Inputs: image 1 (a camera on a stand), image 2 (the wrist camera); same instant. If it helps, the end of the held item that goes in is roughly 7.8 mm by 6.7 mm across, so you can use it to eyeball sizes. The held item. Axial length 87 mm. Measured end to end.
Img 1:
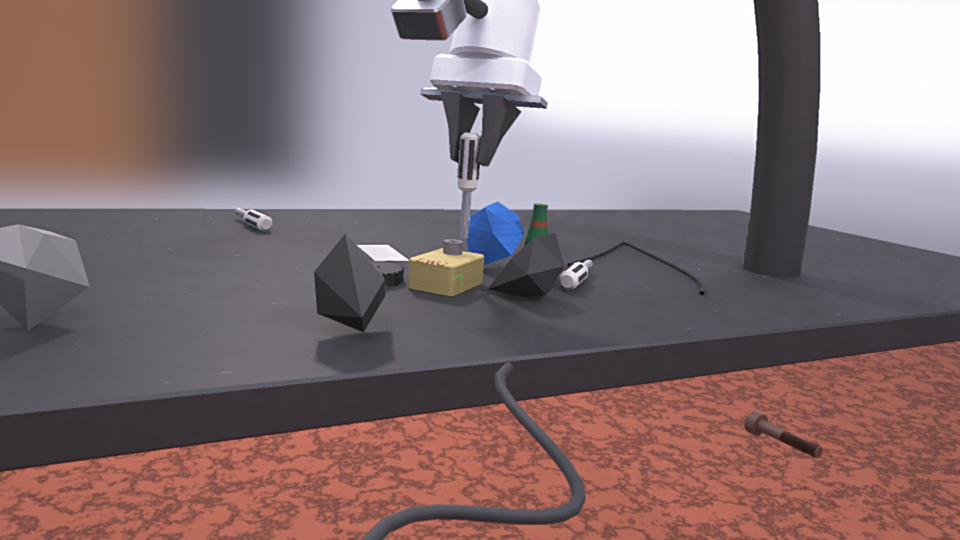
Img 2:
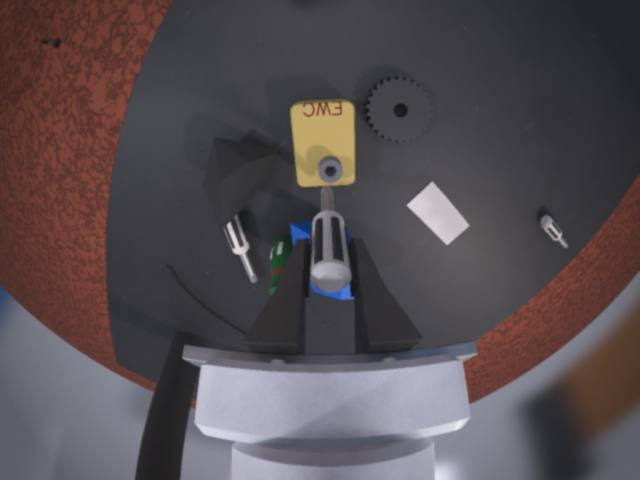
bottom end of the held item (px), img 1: [463, 237]
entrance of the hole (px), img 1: [453, 241]
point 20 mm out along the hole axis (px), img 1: [455, 217]
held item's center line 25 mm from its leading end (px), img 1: [465, 208]
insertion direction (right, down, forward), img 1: [-0.07, 0.97, 0.23]
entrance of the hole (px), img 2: [330, 171]
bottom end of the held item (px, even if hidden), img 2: [326, 190]
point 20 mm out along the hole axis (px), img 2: [331, 183]
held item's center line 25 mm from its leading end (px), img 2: [327, 207]
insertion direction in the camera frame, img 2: [0.00, -0.58, 0.81]
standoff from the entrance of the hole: 1.6 mm
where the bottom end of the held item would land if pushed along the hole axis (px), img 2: [326, 189]
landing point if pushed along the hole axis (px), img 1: [463, 239]

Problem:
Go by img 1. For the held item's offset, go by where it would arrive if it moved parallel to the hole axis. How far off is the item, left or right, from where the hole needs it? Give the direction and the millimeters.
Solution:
8.5 mm right

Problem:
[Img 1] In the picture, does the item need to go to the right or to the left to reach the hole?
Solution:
It needs to go to the left.

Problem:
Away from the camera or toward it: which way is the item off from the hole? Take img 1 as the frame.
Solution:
away

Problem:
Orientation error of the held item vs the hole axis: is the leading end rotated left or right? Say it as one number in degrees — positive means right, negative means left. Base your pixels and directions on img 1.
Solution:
0.0

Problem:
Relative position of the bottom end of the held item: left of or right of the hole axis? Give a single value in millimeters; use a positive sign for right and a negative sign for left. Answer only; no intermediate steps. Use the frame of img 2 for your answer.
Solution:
-3.6

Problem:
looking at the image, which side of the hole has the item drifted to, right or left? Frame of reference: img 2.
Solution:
left
